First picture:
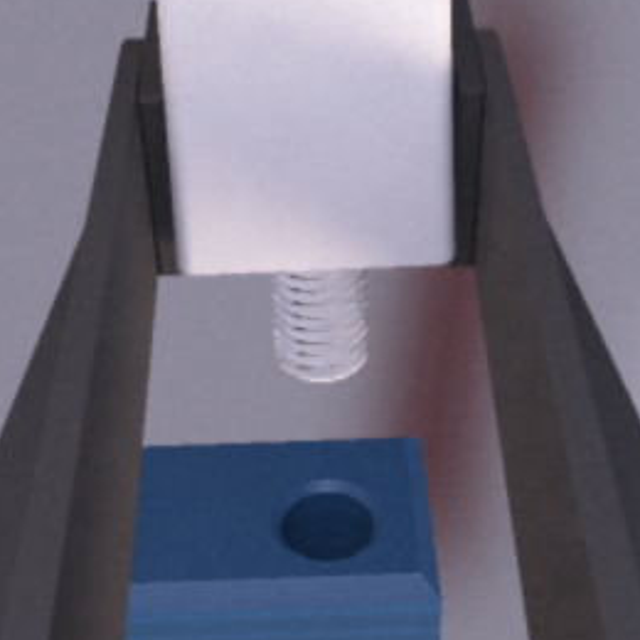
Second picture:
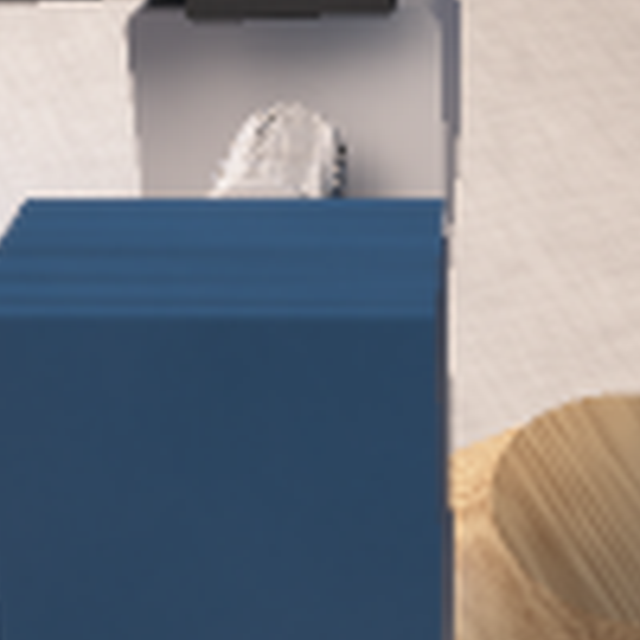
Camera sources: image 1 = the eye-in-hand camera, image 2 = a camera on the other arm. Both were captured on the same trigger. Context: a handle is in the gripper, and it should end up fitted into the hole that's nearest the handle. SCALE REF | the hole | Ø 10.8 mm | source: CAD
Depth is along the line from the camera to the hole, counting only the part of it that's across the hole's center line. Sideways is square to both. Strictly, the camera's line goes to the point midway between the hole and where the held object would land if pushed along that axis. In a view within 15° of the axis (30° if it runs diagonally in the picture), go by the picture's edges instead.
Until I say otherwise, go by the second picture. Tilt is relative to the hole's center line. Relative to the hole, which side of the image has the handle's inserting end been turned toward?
Left
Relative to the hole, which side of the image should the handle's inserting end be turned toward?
Right
